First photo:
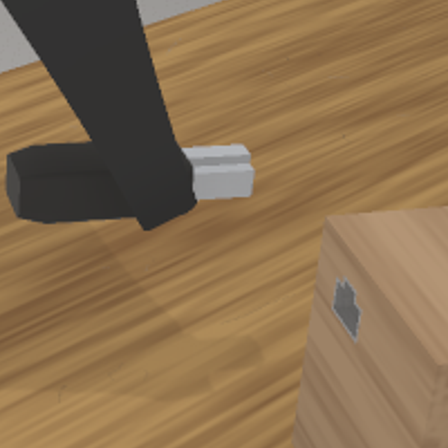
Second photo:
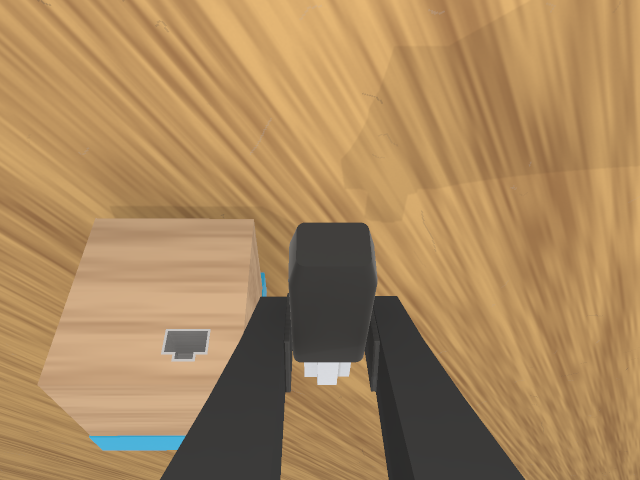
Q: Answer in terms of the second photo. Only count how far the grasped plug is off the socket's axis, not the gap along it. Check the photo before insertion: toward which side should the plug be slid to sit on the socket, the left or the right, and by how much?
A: The left, 36.6 mm
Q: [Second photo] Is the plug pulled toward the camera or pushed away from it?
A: pulled
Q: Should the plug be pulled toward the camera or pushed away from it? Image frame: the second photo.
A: pushed
